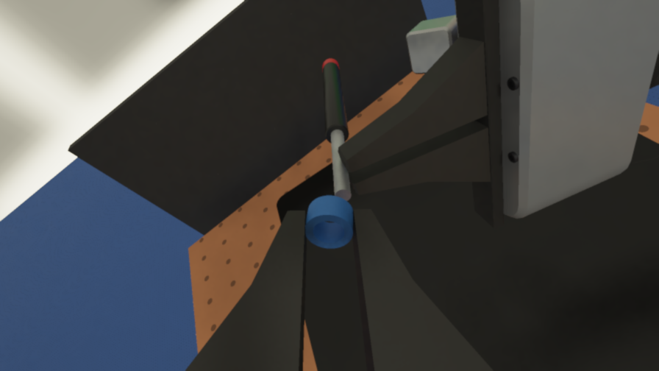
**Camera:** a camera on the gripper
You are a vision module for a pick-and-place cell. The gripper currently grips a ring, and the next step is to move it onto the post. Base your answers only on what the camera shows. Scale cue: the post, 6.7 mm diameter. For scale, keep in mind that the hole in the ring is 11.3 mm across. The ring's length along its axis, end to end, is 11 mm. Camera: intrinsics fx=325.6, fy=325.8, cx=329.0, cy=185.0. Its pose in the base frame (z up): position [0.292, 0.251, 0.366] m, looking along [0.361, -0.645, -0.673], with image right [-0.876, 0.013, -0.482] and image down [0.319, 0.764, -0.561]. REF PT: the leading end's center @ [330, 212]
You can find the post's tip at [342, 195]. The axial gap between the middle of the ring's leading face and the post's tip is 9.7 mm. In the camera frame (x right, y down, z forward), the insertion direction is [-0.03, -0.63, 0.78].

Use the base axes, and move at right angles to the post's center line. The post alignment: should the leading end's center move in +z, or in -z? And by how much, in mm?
3 mm -z
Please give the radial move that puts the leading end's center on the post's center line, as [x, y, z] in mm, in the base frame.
[-4.6, -0.1, -2.8]
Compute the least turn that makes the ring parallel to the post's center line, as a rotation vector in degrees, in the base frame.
[-3, -1, 5]
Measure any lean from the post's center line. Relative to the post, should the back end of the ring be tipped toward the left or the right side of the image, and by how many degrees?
Toward the right side, 6 degrees
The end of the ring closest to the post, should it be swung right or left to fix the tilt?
It should be swung left.
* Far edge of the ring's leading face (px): [332, 228]
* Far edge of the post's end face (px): [343, 201]
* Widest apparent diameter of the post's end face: 16 px
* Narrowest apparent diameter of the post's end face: 12 px
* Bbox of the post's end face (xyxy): [334, 189, 351, 201]
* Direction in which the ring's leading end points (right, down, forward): [0.07, -0.62, 0.78]
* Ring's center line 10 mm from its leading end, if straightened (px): [331, 231]
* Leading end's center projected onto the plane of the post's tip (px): [329, 195]
